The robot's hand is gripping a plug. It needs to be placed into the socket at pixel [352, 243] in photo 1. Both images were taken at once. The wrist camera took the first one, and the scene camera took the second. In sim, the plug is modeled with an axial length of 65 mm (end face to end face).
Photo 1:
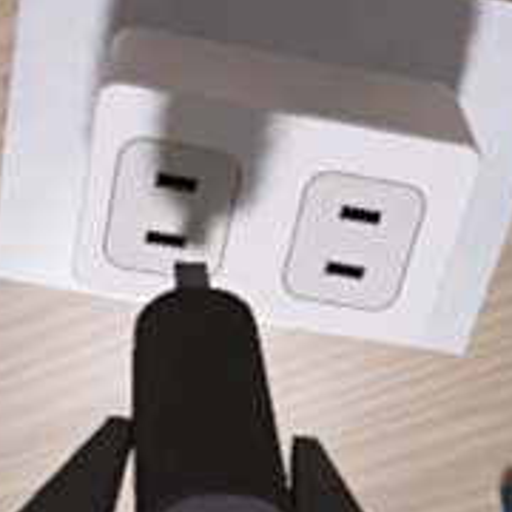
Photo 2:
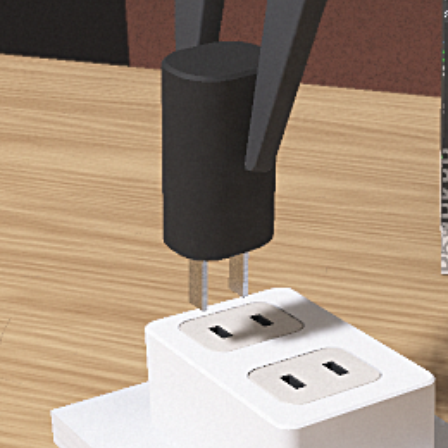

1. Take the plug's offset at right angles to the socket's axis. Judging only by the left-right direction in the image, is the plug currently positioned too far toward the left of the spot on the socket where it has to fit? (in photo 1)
Yes
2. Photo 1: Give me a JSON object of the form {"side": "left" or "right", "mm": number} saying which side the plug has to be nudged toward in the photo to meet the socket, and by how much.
{"side": "right", "mm": 31.6}
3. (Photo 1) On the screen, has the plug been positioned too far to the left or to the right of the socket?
It has been positioned too far to the left.
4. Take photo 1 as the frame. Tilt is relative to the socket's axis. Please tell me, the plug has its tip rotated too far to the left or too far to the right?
Too far to the left.
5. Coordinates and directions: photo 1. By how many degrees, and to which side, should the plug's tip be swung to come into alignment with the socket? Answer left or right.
6 degrees, right
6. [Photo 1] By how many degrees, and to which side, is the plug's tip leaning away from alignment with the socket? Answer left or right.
6 degrees, left
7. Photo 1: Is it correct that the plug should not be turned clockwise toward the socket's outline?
No
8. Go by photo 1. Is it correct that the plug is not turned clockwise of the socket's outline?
Yes
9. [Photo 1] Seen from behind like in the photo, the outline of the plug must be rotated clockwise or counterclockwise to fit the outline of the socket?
clockwise
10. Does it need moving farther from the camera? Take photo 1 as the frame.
No.
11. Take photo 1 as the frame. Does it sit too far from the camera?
Yes.
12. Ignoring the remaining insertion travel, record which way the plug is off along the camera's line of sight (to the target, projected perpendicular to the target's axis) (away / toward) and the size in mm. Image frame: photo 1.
Away, 2.2 mm
